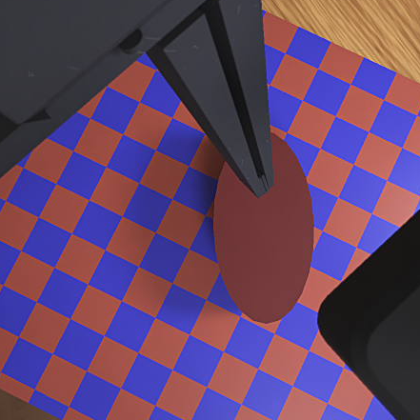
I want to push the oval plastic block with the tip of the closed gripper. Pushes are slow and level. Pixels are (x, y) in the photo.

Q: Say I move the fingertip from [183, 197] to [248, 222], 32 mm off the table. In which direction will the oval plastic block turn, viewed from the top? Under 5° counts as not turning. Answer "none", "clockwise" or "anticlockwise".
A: none
